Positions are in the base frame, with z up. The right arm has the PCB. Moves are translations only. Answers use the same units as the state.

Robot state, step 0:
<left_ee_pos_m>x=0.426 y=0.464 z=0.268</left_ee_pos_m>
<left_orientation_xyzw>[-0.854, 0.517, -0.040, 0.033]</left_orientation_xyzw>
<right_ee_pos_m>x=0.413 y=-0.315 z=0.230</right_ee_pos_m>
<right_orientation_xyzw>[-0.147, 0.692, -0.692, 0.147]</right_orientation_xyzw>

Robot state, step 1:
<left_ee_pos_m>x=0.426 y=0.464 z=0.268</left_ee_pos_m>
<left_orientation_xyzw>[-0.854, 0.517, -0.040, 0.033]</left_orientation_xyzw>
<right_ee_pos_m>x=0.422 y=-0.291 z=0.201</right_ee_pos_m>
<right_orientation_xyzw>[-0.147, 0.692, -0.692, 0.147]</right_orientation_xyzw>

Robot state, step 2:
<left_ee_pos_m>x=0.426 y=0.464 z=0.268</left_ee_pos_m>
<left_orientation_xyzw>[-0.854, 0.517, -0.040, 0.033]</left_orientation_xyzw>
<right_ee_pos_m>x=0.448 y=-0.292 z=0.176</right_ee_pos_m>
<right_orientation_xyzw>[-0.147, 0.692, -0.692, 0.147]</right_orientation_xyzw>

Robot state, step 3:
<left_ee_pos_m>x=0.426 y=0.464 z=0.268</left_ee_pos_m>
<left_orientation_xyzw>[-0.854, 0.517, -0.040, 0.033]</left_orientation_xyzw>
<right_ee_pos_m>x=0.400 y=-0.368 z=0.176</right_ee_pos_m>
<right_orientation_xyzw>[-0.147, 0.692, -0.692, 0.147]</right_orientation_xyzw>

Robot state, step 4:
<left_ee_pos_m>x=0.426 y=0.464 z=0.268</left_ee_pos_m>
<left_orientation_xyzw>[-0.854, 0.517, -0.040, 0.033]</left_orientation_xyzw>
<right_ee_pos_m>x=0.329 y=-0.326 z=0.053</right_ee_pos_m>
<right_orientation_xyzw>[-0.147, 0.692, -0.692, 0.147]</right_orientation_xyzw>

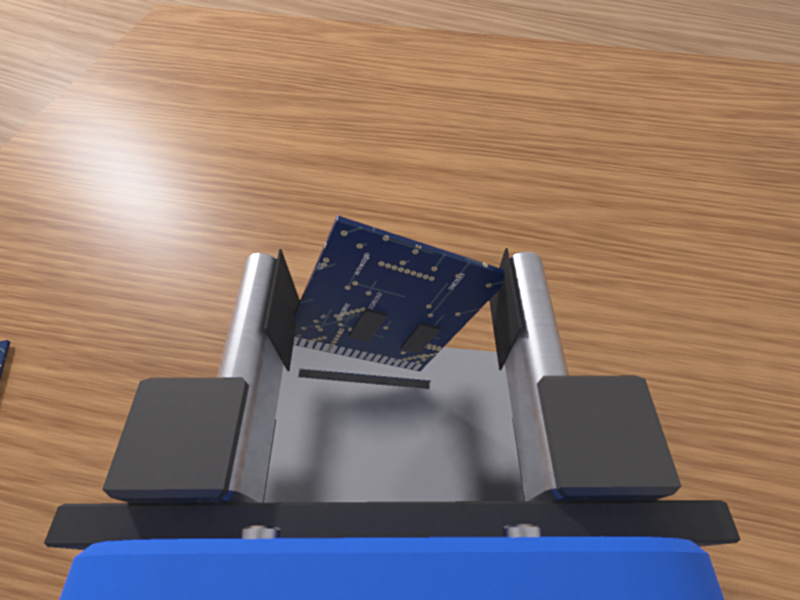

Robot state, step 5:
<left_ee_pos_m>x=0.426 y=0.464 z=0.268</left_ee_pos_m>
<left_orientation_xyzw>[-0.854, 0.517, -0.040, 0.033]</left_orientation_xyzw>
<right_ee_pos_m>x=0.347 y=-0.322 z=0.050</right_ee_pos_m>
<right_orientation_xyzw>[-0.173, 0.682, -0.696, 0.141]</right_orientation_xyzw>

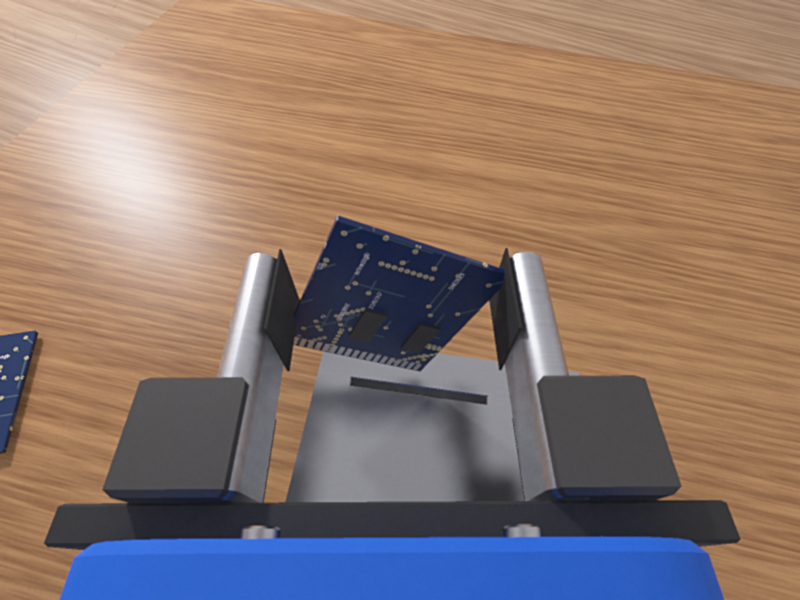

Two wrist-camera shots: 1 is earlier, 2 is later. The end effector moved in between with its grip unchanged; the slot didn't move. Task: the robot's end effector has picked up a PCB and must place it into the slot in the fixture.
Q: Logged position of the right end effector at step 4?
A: x=0.329 y=-0.326 z=0.053
